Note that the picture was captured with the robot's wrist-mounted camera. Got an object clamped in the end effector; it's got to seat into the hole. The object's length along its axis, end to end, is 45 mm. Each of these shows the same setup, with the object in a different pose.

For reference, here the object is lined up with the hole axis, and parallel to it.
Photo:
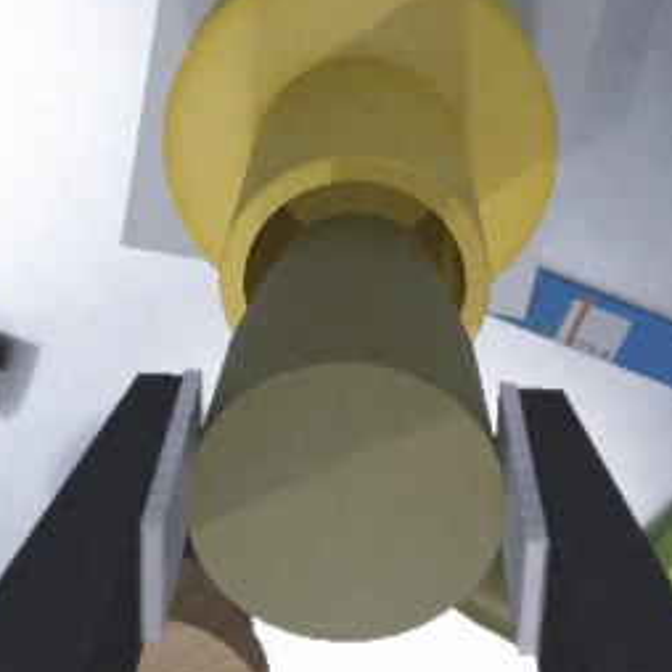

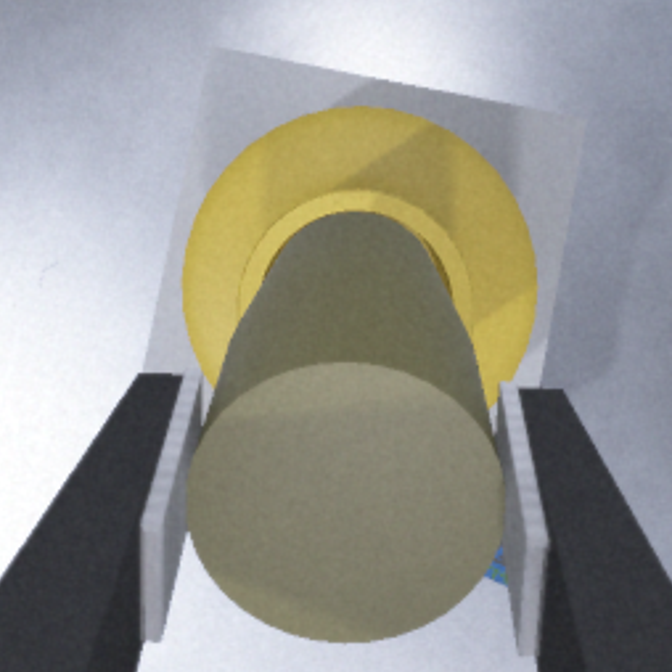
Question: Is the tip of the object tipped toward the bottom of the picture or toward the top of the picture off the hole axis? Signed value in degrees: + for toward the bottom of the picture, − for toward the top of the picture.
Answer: -21
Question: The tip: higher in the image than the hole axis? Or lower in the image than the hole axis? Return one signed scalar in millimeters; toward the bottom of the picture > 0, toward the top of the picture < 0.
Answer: -4.5
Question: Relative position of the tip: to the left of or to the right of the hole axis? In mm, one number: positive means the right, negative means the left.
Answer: 0.2
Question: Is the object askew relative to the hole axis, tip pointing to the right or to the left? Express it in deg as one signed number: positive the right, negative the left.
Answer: 0

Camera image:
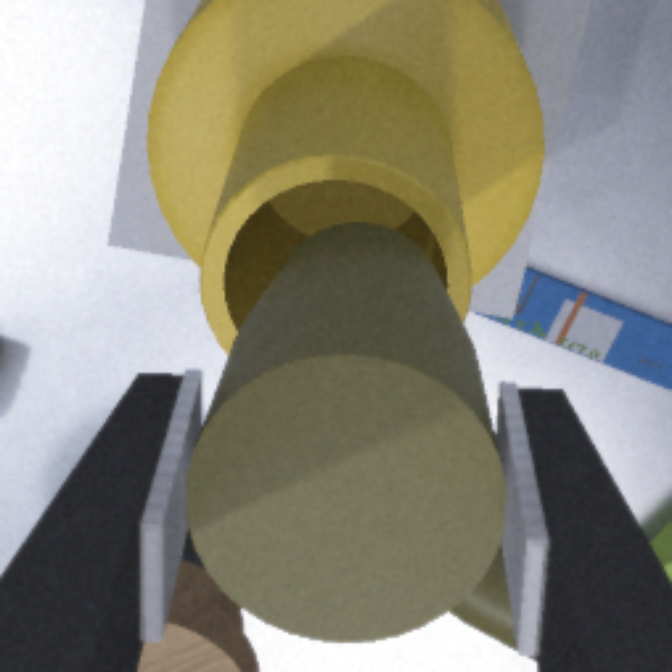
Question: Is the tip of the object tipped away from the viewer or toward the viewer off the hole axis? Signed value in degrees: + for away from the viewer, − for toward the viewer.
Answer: 2
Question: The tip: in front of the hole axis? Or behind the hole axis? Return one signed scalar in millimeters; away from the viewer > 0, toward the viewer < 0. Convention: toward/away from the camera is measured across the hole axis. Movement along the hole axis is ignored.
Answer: 1.6
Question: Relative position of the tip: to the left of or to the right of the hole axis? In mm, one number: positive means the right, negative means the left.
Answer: 3.0
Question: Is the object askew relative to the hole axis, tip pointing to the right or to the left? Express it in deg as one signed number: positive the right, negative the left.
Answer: 1

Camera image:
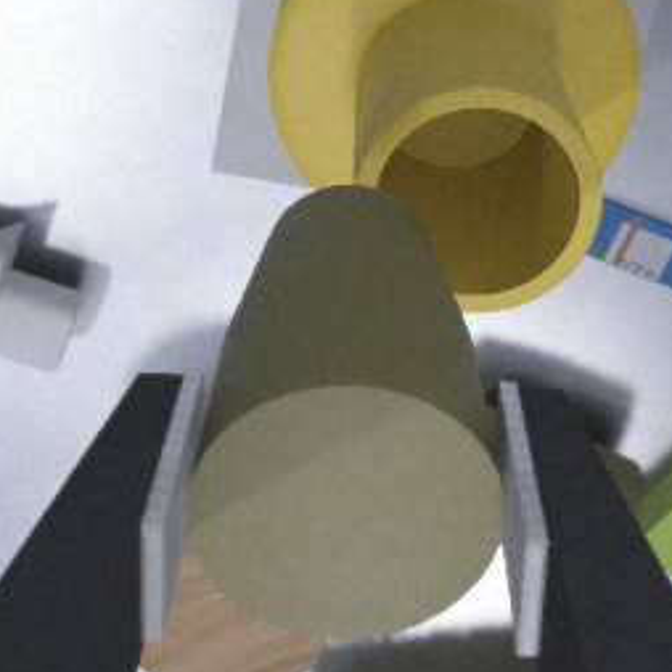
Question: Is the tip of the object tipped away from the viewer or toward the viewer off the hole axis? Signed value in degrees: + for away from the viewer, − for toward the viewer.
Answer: -4
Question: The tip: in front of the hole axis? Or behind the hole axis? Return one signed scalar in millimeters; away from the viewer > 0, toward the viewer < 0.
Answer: -1.9
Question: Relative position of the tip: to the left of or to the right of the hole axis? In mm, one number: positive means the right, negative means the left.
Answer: -17.2
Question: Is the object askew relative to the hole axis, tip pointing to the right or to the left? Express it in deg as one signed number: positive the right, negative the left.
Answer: 0

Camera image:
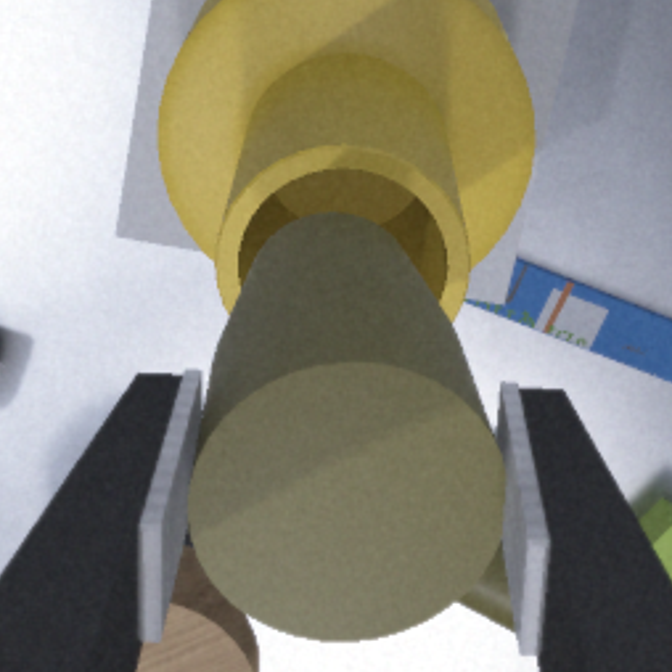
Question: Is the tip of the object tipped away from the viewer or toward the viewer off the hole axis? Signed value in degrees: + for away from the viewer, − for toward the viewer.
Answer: 0
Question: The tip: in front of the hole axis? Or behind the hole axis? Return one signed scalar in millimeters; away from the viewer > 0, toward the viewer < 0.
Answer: -2.0
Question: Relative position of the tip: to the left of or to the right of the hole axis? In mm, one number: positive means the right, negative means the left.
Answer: -1.4
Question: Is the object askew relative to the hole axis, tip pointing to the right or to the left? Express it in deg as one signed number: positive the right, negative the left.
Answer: -3

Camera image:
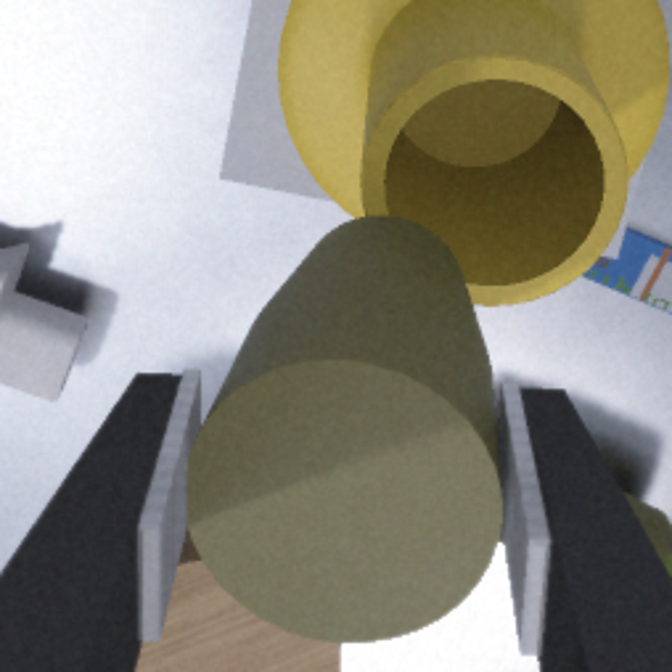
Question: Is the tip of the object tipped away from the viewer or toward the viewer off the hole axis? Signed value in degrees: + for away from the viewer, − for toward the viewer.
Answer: 1
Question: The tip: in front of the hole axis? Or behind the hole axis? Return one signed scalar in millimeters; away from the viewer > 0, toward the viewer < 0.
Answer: 10.6
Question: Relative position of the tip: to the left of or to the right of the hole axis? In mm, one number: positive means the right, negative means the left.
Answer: -14.9
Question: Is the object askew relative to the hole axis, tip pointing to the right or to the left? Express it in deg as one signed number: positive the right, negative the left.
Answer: 4

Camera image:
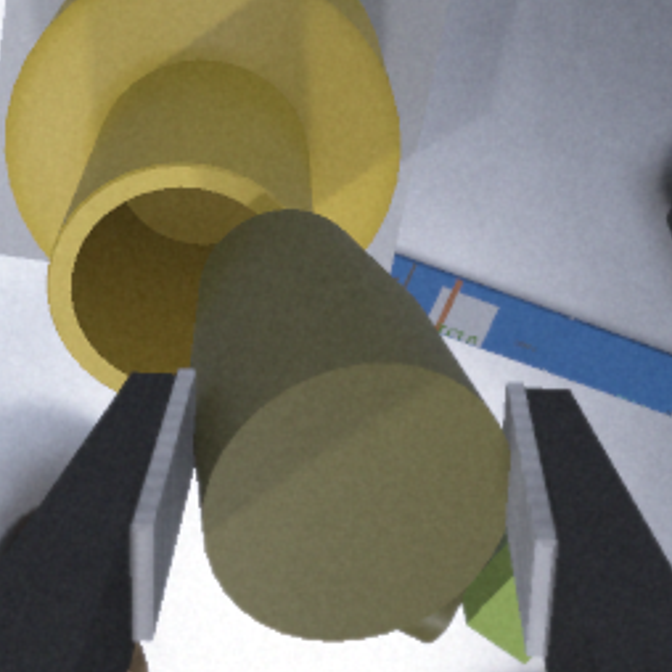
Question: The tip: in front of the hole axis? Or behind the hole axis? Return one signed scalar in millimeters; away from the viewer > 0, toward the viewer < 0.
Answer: -3.4
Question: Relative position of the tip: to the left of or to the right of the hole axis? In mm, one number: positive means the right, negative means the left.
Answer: 12.4
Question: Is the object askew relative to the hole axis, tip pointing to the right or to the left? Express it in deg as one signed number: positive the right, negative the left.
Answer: -9
